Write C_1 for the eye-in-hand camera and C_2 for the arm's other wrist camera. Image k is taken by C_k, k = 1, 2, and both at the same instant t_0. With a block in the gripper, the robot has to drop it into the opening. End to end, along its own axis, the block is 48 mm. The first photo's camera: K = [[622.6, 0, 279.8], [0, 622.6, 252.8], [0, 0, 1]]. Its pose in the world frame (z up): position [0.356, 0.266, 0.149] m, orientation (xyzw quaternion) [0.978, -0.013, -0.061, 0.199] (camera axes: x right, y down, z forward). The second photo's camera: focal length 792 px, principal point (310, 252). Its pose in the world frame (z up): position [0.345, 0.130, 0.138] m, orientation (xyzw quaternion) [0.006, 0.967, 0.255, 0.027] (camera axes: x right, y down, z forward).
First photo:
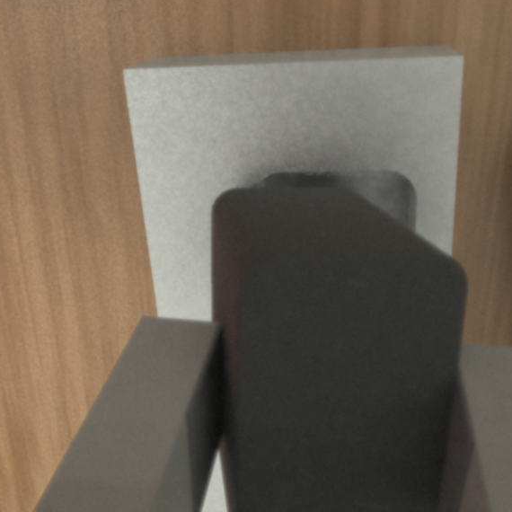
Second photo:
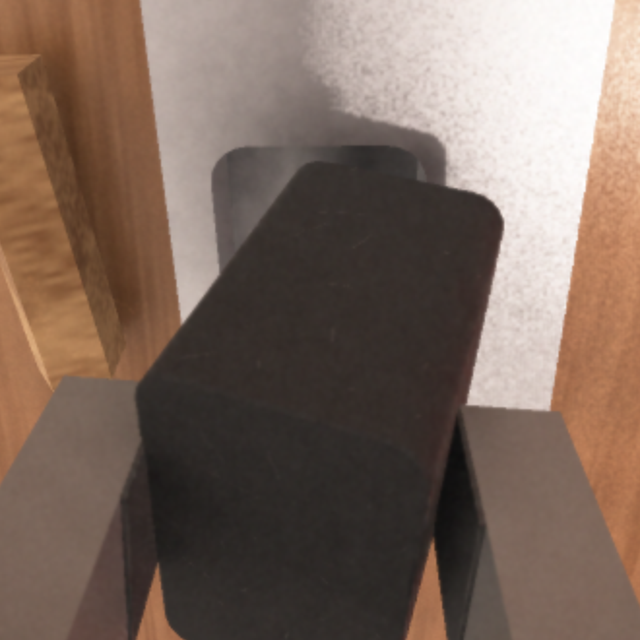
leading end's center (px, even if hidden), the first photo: (286, 308)
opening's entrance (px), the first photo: (335, 291)
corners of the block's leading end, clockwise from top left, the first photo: (212, 189), (363, 188), (349, 410), (213, 420)
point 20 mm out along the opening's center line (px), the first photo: (332, 337)
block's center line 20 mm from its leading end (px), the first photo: (306, 349)
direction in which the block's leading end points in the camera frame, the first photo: [-0.18, -0.29, 0.94]
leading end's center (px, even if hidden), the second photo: (382, 315)
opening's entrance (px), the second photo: (320, 296)
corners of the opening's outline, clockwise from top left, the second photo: (207, 146), (428, 145), (414, 420), (233, 417)
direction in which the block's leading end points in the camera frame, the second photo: [0.33, -0.55, 0.77]
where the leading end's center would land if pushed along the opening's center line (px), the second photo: (380, 292)
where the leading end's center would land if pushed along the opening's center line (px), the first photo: (289, 294)

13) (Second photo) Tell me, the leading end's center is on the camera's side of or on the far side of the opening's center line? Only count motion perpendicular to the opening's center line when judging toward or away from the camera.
camera's side

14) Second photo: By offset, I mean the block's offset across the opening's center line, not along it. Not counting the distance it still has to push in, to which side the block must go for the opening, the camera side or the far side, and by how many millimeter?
To the far side, 1 mm.

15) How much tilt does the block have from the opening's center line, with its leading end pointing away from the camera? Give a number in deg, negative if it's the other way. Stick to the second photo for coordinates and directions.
-5

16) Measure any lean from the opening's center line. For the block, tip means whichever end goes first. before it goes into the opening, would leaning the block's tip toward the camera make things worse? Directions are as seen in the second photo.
yes

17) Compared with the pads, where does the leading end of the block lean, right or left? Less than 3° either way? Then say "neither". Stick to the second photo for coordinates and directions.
right

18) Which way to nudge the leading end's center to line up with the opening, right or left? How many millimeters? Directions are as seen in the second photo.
10 mm left

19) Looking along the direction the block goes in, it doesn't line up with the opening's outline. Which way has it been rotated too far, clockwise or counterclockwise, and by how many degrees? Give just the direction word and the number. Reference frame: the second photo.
clockwise 5
